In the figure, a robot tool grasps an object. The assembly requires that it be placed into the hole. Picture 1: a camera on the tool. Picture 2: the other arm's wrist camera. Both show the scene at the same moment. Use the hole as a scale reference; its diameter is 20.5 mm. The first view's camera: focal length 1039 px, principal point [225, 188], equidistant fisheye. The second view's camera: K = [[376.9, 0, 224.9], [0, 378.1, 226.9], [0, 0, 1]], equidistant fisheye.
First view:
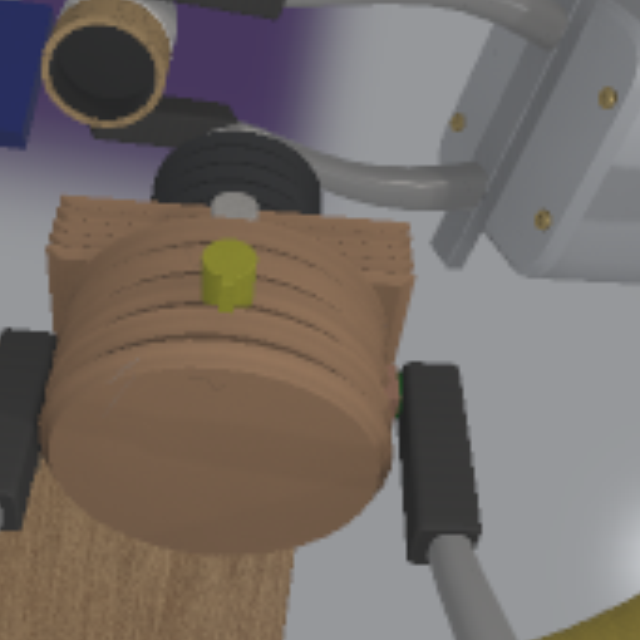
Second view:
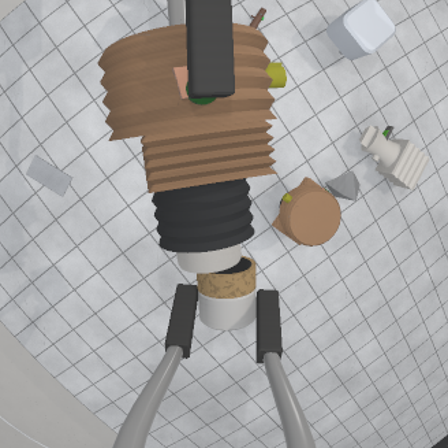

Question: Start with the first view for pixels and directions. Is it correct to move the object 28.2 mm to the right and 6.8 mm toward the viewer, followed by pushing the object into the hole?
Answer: No. That move goes the wrong way. Tilt the object's tail end 5° toward the viewer, pivoting on its tip. Move the object 28.2 mm to the left and 6.8 mm toward the viewer. Then push it straight in.

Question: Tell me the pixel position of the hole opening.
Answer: [102, 73]

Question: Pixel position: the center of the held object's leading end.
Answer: [239, 168]

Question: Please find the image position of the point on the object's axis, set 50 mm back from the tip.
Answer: [220, 382]

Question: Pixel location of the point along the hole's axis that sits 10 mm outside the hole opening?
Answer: [93, 100]

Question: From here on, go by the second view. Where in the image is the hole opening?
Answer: [226, 264]

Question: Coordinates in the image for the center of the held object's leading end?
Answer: [210, 261]

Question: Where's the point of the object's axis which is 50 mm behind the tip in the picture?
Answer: [188, 98]

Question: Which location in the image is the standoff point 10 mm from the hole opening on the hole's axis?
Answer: [225, 240]

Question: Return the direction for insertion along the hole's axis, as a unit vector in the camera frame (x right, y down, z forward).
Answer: [0.04, 0.97, 0.26]

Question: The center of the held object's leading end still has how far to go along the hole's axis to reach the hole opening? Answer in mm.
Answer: 12.0 mm

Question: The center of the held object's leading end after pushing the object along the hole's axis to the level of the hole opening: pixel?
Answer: [211, 295]

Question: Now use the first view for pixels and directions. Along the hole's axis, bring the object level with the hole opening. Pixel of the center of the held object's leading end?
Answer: [242, 133]

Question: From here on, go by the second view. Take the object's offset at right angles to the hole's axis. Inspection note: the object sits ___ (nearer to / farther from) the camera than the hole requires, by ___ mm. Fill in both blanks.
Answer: Nearer to, 28.5 mm

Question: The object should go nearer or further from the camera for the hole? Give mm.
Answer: Further, 28.5 mm.
